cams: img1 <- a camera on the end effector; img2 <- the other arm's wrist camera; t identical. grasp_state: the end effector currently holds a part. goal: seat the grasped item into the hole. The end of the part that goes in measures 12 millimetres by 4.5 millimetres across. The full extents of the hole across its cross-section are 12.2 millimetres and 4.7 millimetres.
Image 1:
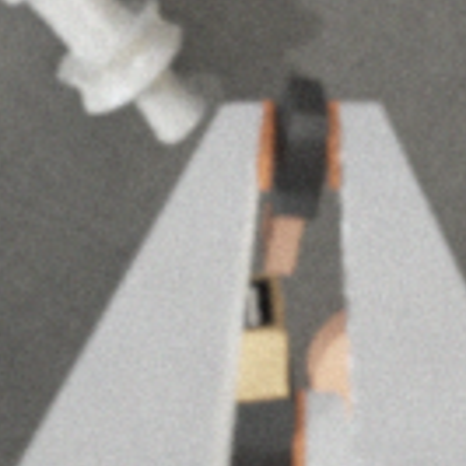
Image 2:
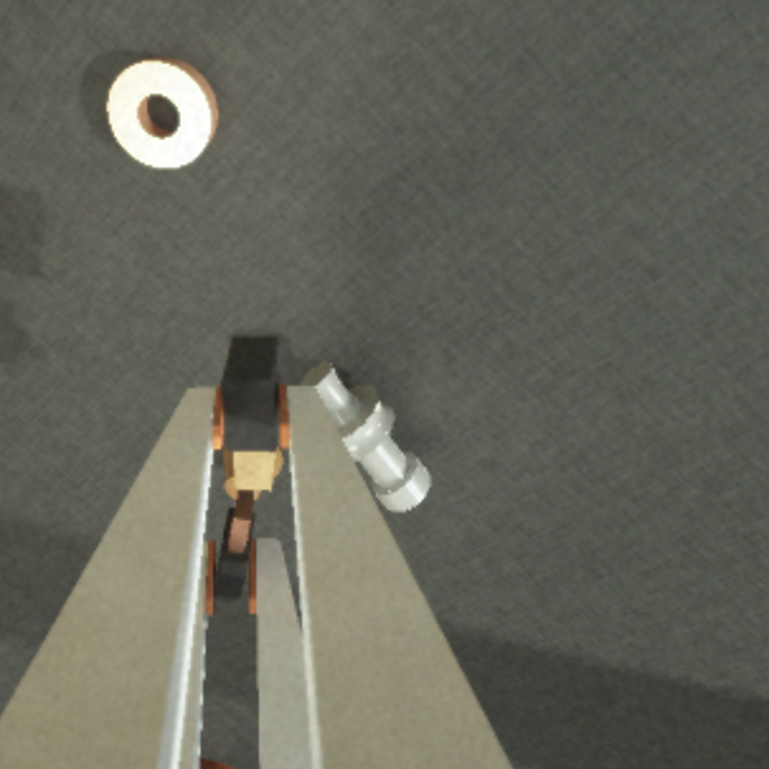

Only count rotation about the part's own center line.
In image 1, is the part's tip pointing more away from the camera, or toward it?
Away
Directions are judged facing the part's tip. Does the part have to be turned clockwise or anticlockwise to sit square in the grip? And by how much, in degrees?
7 deg anticlockwise
